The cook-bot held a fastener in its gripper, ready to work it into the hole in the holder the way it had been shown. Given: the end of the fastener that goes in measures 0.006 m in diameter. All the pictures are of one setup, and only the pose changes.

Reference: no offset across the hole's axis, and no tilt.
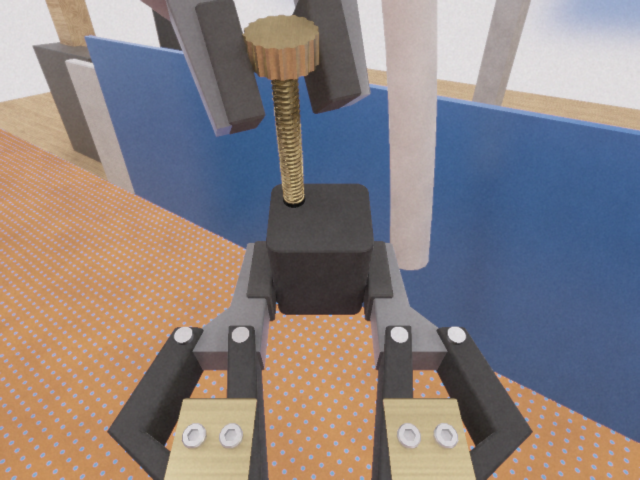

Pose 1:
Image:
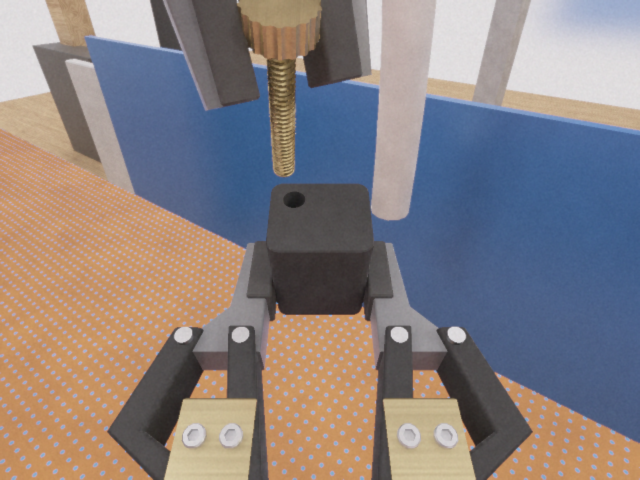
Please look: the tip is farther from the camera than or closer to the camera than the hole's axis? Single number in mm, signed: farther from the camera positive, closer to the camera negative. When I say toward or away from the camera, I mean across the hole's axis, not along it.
+4.2
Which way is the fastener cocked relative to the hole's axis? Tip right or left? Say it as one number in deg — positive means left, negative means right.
+3
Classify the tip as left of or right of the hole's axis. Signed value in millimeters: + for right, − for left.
-2.1

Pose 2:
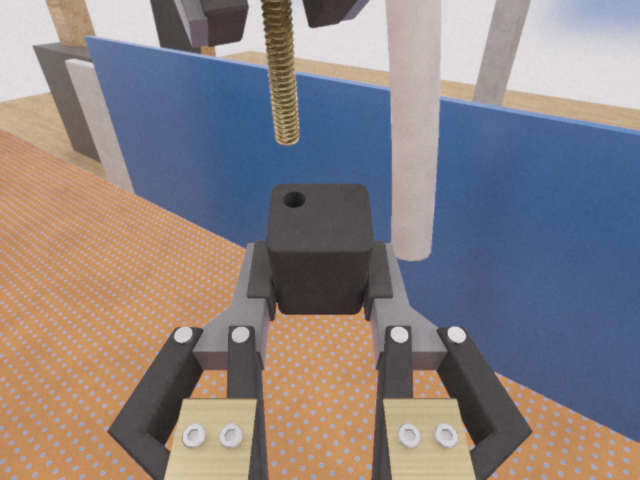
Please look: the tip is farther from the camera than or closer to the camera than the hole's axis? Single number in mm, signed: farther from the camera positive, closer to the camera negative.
+1.9
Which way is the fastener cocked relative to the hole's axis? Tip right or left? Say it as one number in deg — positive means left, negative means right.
0
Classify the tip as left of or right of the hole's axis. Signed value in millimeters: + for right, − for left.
-0.5

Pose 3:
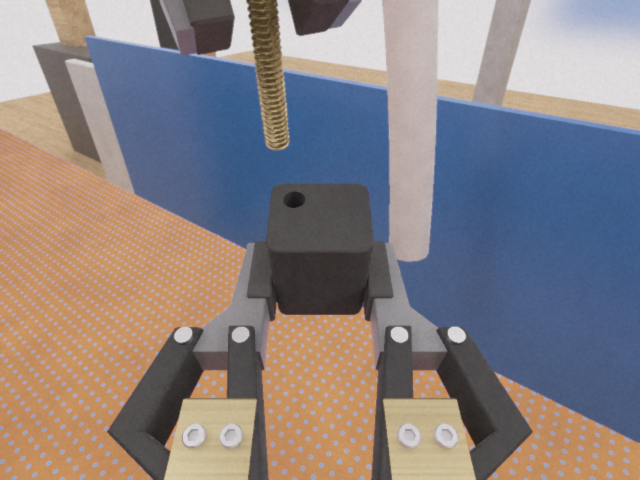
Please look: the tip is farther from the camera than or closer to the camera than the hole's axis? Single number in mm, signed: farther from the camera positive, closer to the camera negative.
+2.3
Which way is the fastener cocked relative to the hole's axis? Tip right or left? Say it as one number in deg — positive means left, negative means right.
0
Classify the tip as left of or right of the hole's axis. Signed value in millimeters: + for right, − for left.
-3.0

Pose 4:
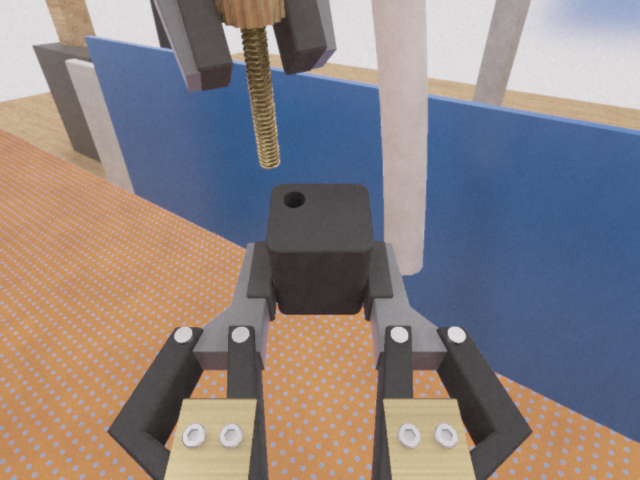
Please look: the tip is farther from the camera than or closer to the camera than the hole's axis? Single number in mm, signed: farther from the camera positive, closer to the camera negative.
+10.3
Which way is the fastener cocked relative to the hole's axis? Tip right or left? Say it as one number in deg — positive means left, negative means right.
0
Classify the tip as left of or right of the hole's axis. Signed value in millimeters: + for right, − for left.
-5.8

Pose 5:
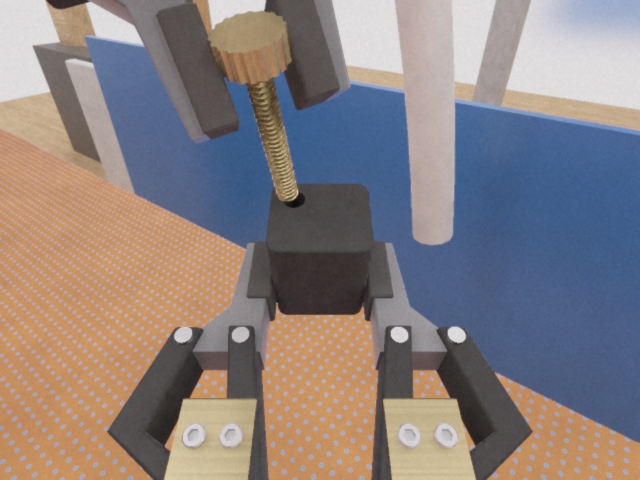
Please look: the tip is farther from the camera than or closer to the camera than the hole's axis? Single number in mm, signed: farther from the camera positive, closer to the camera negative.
-0.6
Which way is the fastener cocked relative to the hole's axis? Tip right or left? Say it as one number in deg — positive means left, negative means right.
-6
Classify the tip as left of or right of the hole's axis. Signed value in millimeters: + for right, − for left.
-1.6
